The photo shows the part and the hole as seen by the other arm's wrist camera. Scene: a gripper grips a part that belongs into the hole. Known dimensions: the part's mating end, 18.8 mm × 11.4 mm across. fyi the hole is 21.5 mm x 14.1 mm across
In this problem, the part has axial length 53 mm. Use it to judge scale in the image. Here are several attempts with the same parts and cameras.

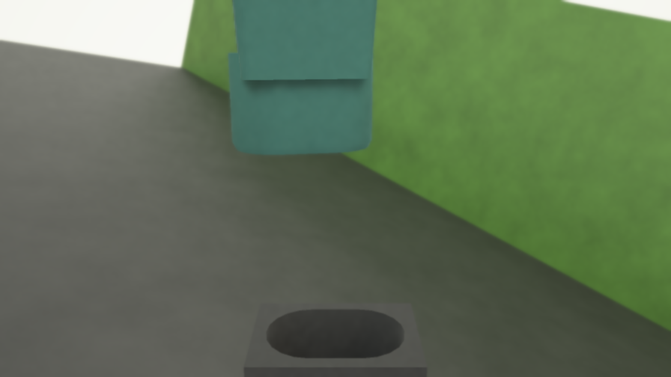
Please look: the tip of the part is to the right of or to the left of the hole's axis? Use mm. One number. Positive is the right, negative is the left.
-4.5
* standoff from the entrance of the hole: 30.0 mm

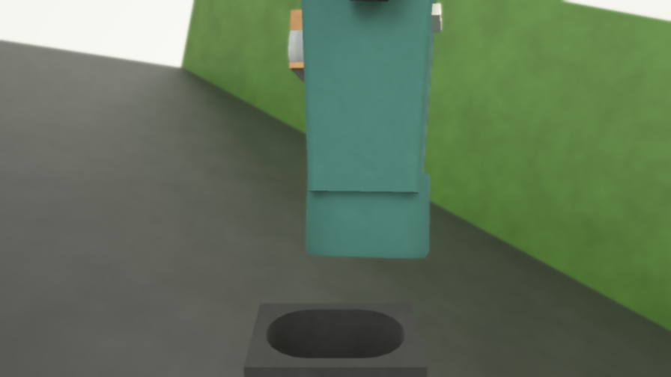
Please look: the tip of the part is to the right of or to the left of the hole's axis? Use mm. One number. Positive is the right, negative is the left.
+4.6
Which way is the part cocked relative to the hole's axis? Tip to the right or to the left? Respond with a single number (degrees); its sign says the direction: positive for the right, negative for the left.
-1
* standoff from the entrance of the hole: 11.9 mm

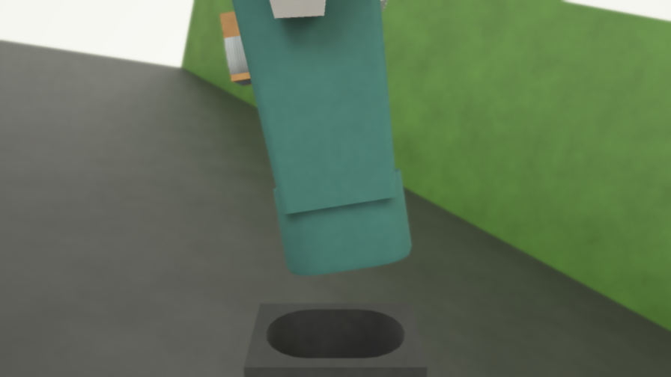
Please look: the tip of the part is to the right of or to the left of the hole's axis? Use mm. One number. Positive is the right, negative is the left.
+2.1
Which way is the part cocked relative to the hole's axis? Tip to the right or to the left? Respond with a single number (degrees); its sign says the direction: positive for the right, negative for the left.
+9
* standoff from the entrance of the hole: 12.1 mm
